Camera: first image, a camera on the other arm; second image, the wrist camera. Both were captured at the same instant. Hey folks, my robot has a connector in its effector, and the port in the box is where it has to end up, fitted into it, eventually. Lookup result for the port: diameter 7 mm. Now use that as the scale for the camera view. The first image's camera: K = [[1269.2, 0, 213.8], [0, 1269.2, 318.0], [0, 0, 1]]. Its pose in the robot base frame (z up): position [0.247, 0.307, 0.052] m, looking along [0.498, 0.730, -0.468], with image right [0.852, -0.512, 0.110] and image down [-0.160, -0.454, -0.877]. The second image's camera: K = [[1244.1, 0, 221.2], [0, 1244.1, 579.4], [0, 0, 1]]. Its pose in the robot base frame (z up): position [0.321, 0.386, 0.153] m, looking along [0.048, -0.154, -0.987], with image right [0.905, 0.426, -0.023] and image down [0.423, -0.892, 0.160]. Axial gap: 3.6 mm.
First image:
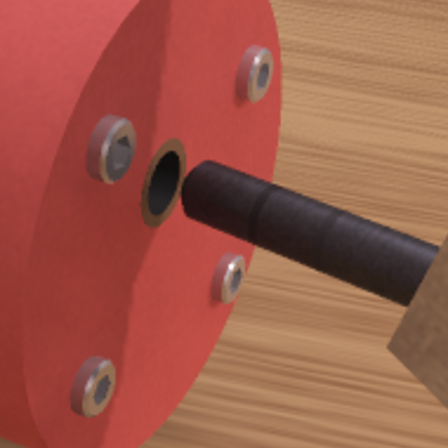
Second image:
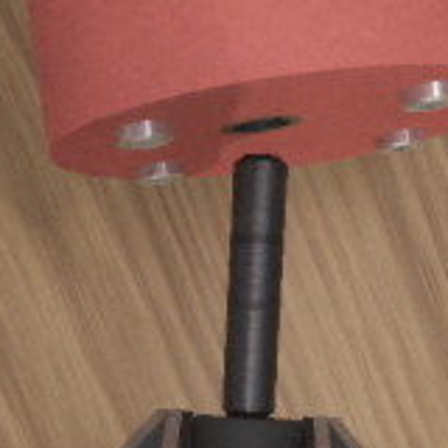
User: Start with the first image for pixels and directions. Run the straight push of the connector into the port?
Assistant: No. Tilt the connector's rear end 4° toward the top of the picture and 9° further from the camera, pivoting on its tip. Shift the connector 0.5 mm toward the bottom of the picture and 0.7 mm further from the camera. Then push it straight in.
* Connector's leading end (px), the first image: x=194, y=186
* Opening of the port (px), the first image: x=164, y=183
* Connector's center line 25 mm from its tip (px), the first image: x=407, y=270
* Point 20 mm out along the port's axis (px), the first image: x=342, y=236
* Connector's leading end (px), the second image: x=261, y=156
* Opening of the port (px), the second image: x=260, y=125
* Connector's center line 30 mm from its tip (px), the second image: x=247, y=418
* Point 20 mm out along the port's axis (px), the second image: x=281, y=300
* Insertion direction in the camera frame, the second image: [-0.12, -0.98, -0.16]
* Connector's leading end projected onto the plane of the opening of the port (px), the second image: x=257, y=124
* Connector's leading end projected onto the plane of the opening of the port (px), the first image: x=162, y=177
